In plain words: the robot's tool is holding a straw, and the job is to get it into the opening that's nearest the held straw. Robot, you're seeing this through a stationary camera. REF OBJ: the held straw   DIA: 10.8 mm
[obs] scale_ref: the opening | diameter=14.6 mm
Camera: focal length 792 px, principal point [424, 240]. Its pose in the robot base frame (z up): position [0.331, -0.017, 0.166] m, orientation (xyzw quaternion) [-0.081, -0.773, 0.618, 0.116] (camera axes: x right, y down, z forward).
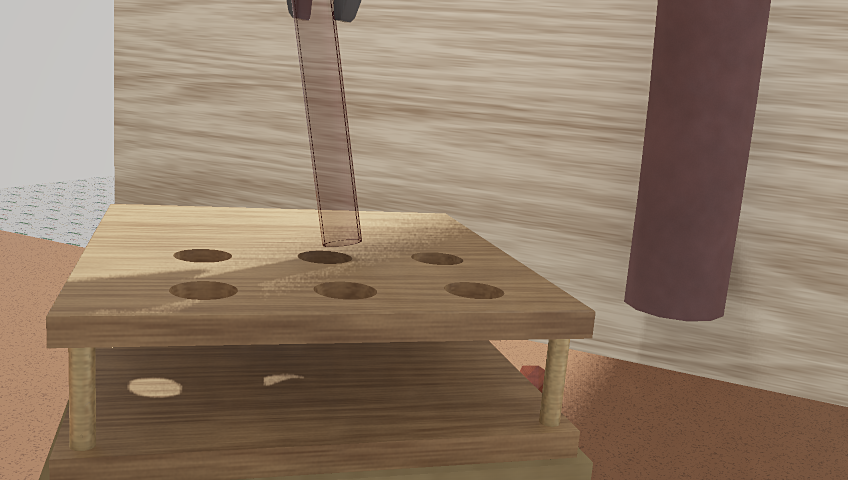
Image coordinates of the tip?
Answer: [342, 243]
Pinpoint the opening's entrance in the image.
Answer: [324, 257]
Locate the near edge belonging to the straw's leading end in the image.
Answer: [342, 246]
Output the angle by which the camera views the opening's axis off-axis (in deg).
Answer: 76
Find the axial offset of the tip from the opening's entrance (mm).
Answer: 4
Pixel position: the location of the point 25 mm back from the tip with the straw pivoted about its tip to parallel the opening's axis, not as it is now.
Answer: [347, 150]
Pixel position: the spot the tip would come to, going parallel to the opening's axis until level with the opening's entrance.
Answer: [341, 256]
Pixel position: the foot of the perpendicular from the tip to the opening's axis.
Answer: [325, 244]
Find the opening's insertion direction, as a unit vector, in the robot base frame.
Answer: [0.00, 0.00, -1.00]
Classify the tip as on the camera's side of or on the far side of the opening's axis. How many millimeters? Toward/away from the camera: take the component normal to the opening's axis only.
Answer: 2 mm to the far side
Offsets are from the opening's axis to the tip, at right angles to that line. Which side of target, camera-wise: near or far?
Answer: Far.
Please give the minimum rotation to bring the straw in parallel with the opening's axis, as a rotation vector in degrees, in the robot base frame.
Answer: [-5, -9, 0]
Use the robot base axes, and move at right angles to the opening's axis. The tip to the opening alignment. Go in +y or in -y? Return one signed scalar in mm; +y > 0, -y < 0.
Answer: 1
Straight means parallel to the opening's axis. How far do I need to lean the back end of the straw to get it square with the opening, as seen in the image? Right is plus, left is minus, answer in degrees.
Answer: 10°
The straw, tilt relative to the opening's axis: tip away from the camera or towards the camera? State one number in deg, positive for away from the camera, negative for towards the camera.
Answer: -4
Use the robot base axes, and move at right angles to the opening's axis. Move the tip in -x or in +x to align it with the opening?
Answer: +x
